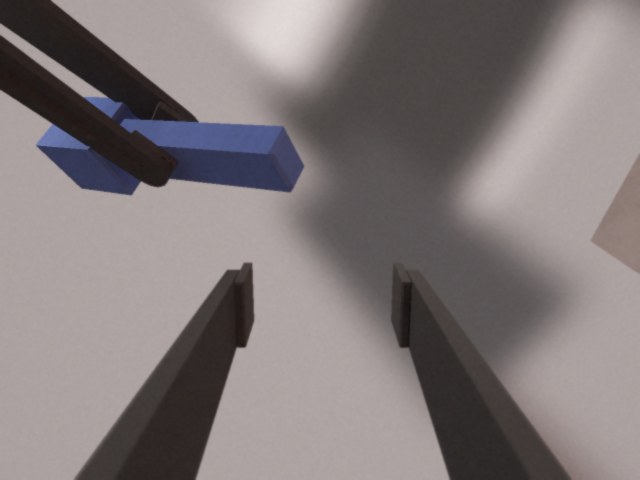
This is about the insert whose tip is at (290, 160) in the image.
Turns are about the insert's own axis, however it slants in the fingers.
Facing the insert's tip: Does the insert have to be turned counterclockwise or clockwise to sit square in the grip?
Clockwise
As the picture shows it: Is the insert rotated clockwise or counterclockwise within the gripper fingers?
Counterclockwise
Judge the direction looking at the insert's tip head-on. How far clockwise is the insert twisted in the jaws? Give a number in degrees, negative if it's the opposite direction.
-7
